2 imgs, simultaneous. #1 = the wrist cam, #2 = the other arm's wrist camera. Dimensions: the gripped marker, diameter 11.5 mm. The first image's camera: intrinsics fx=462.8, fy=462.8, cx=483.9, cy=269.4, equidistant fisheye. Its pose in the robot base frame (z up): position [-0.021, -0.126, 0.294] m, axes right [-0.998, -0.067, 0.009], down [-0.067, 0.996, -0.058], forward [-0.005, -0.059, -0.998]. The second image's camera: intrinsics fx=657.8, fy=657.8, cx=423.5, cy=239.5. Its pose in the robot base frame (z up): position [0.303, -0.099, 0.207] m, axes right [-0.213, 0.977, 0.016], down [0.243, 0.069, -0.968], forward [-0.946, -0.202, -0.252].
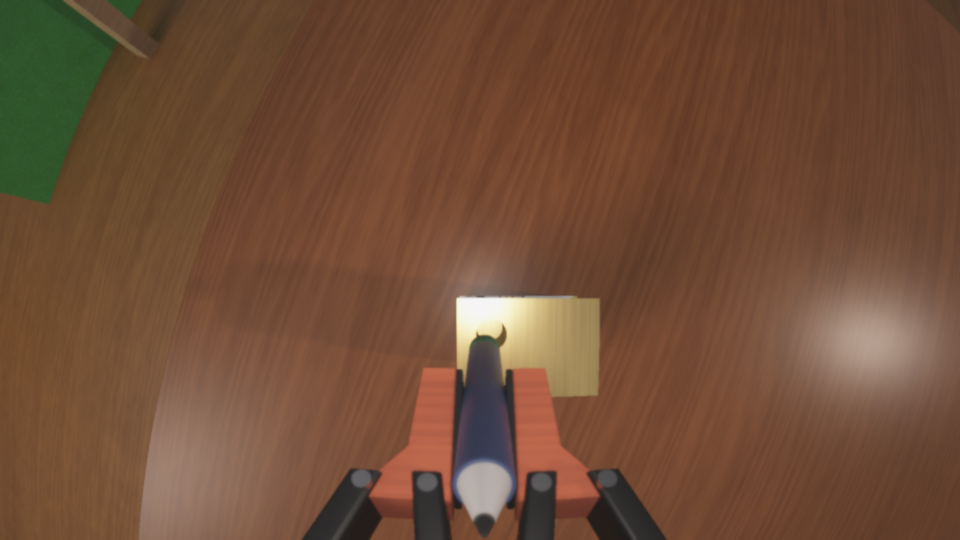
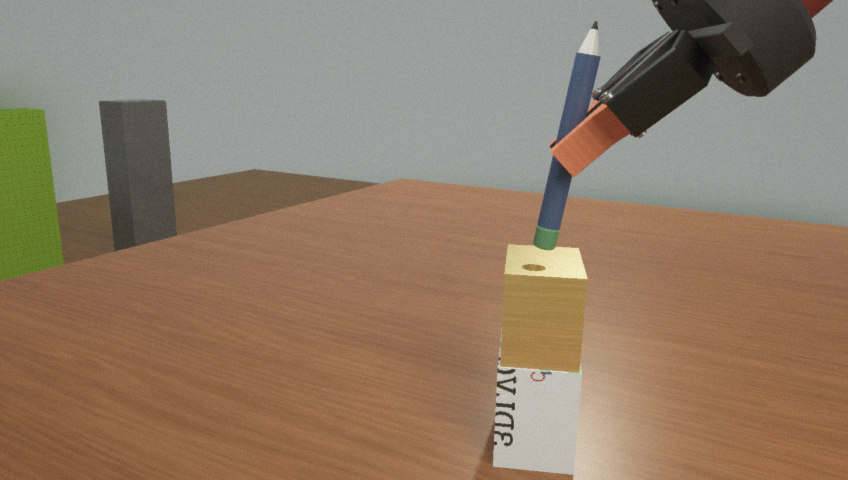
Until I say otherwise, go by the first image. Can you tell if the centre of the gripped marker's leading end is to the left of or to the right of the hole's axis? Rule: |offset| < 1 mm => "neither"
Left
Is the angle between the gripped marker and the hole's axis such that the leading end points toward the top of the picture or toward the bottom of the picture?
Up
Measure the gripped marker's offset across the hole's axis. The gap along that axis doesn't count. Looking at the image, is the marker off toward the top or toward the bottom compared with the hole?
It's off toward the bottom of the image.
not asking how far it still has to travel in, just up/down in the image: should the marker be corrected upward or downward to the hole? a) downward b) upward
b
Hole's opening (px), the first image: [491, 334]
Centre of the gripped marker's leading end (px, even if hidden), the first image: [484, 348]
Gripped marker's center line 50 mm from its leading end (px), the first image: [484, 396]
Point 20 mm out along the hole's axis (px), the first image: [492, 339]
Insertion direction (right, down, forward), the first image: [-0.01, 0.06, 1.00]
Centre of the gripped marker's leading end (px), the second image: [543, 247]
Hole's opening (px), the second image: [533, 267]
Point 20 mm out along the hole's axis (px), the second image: [535, 229]
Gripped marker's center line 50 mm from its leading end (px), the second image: [566, 150]
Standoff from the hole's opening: 1.19 cm
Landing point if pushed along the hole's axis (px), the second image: [542, 269]
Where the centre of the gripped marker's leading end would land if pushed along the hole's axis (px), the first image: [484, 345]
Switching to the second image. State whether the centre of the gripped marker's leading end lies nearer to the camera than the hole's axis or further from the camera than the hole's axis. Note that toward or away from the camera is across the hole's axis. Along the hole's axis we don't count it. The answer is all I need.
Nearer
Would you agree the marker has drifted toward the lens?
Yes
